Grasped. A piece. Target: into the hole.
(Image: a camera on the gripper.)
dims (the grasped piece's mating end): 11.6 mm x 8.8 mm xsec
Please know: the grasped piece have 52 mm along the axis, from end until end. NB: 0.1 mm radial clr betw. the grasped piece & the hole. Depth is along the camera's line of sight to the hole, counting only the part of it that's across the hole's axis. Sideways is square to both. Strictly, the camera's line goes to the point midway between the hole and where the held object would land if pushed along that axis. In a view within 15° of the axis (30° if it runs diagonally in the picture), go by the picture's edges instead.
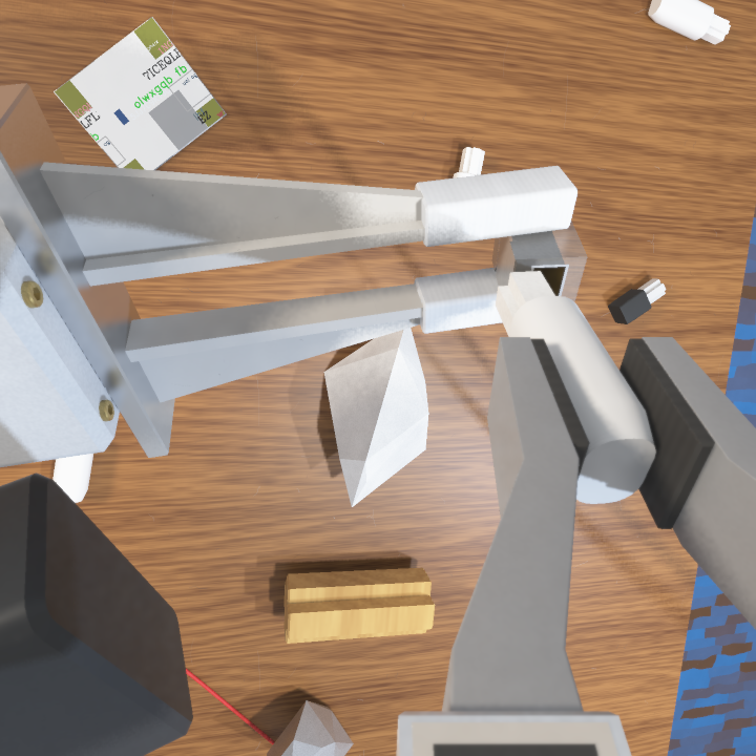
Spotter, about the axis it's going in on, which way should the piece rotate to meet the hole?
Counterclockwise
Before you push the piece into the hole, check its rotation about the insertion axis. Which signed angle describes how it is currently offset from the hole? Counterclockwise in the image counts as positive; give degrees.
-3°
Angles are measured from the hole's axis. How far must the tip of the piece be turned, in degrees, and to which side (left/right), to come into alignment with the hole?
7 degrees, right
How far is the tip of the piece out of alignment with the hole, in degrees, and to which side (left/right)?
7 degrees, left
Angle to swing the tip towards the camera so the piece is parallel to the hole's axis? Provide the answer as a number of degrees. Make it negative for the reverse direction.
5
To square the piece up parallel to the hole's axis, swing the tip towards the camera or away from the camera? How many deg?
5° towards
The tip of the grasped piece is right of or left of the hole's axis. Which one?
Left
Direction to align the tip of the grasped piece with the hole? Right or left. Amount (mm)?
5.3 mm right
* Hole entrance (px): (545, 288)
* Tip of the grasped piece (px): (520, 294)
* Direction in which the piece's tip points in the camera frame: [-0.08, -0.64, 0.76]
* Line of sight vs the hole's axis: 41°
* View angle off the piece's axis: 36°
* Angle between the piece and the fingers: 5°
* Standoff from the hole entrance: 1.1 mm
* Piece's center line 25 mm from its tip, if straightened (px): (544, 376)
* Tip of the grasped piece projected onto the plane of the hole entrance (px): (519, 291)
